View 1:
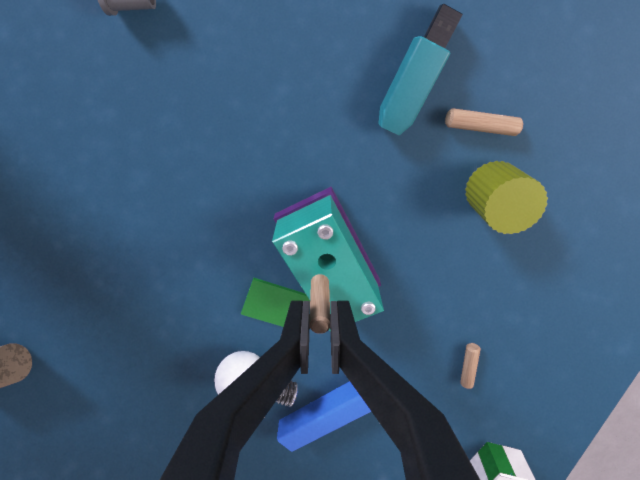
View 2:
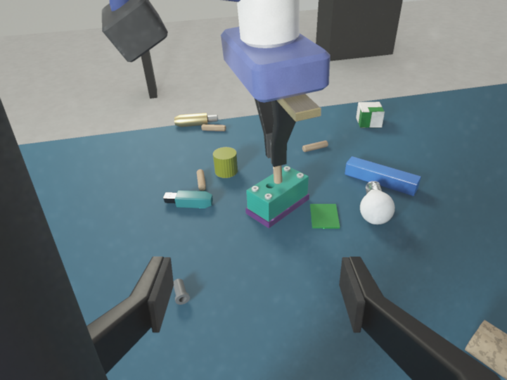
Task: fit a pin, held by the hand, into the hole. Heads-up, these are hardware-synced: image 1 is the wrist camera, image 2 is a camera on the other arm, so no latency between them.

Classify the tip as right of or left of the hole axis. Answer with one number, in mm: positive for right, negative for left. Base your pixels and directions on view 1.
-3
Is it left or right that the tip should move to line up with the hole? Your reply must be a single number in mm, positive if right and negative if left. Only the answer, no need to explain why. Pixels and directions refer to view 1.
3
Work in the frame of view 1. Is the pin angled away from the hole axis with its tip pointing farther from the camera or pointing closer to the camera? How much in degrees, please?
2.6° farther
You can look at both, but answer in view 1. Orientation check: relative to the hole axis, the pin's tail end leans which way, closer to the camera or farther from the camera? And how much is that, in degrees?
2.6° closer
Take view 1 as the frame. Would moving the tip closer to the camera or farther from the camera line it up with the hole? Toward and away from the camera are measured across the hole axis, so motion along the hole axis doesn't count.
Closer
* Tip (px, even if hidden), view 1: x=320, y=281
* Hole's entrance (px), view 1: x=326, y=261
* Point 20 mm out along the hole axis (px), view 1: x=327, y=289
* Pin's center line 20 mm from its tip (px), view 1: x=320, y=309
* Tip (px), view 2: x=278, y=182
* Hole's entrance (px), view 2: x=270, y=185
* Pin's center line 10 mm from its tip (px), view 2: x=277, y=172
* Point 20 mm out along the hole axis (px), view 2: x=269, y=167
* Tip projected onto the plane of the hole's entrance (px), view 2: x=278, y=186
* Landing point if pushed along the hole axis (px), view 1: x=320, y=275
